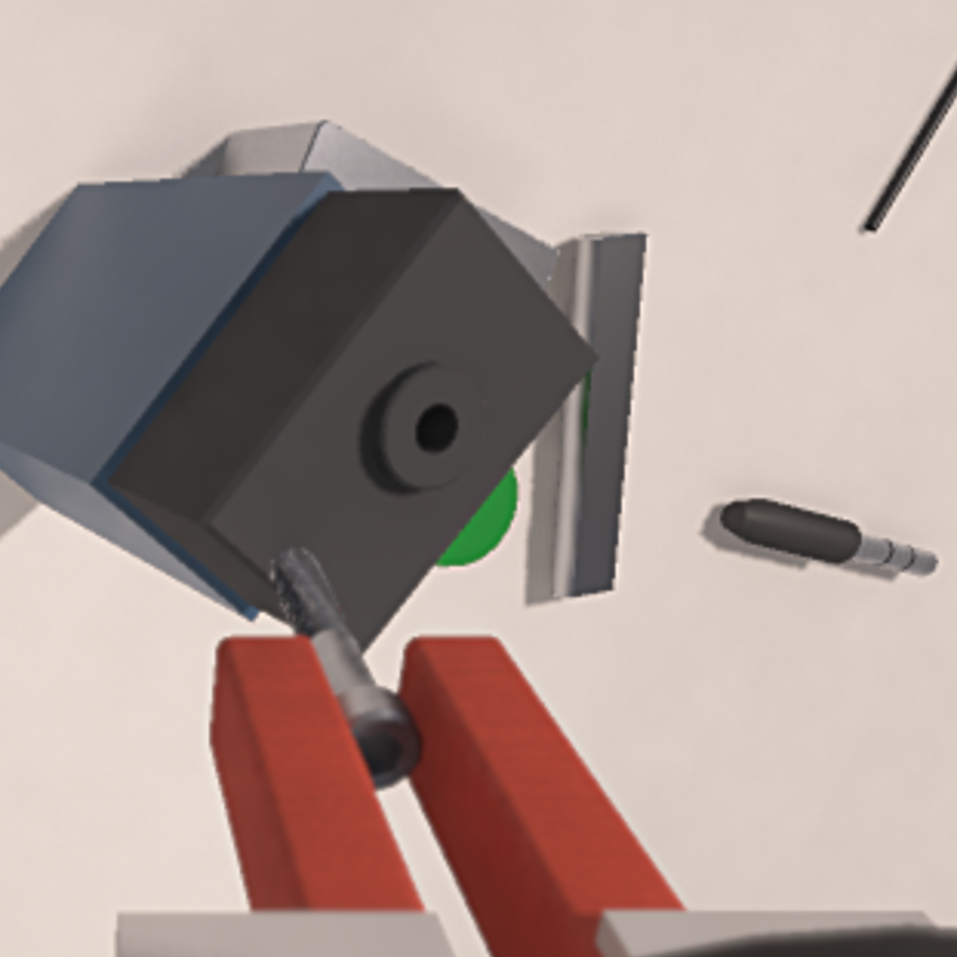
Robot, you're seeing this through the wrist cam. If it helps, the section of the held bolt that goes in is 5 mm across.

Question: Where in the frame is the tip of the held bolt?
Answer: (293, 569)
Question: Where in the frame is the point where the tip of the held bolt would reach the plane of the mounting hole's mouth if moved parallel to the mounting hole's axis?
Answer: (280, 563)
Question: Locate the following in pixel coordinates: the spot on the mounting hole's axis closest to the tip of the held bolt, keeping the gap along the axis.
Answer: (452, 433)
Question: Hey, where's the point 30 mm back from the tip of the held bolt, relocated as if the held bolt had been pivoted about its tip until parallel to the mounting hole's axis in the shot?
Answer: (474, 653)
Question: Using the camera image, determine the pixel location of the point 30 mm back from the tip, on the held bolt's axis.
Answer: (357, 713)
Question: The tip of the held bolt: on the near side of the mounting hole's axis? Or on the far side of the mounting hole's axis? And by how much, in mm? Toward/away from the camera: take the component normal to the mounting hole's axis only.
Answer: Near side, 12.2 mm
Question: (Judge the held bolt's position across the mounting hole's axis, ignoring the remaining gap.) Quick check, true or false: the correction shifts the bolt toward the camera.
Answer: False
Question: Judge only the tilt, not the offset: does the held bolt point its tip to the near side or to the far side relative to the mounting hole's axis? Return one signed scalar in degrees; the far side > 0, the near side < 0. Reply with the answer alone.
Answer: 15
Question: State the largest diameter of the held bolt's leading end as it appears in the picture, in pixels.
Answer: 48 px
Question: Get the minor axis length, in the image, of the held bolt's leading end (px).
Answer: 41 px
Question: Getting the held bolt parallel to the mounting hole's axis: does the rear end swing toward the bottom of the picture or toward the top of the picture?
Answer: Up
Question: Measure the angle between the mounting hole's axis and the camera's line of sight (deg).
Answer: 37 degrees
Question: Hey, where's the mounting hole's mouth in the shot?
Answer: (436, 429)
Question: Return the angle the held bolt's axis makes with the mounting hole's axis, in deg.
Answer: 21 degrees
